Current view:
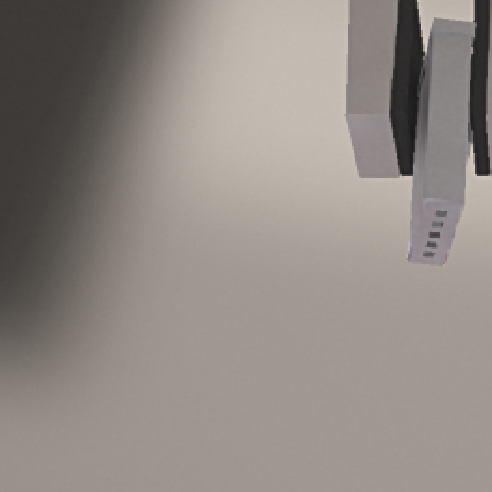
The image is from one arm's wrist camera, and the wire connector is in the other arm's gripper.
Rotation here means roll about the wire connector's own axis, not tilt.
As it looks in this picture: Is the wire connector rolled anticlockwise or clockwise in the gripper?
clockwise
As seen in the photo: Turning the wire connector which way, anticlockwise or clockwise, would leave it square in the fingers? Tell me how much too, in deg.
13° anticlockwise
